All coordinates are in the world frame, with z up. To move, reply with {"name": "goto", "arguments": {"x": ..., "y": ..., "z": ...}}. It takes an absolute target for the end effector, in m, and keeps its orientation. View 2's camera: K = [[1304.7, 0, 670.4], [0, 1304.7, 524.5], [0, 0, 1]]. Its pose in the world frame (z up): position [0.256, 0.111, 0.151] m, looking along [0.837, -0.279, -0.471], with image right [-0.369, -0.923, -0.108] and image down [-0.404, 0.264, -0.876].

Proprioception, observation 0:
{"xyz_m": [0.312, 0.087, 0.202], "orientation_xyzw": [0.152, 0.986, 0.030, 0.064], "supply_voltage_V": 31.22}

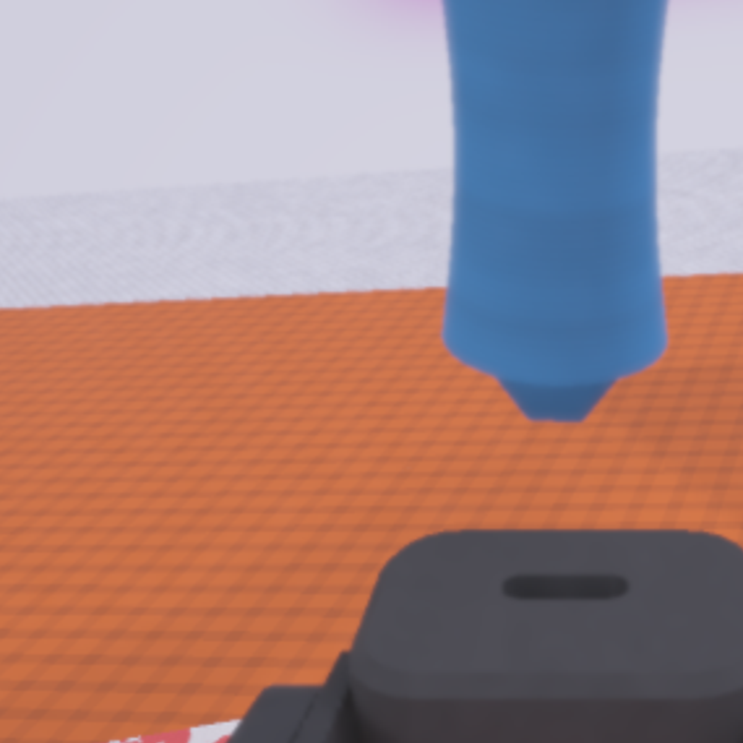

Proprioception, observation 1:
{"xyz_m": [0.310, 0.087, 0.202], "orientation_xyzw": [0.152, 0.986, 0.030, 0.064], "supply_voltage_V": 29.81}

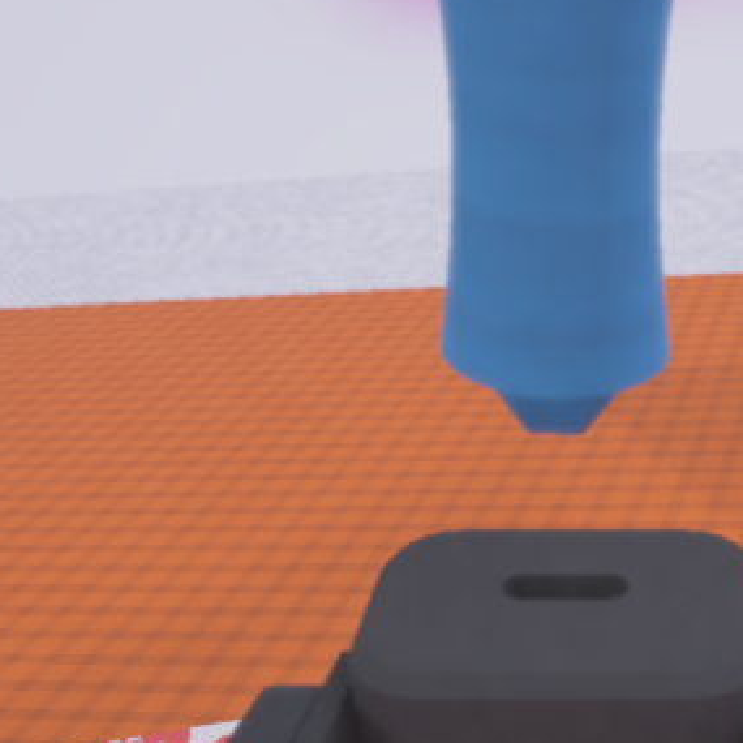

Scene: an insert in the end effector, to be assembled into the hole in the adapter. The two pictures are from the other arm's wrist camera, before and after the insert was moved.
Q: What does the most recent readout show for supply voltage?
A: 29.81 V
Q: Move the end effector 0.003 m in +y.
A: {"name": "goto", "arguments": {"x": 0.310, "y": 0.090, "z": 0.202}}
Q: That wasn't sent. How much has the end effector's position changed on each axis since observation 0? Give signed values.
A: [-0.002, 0.000, 0.000]
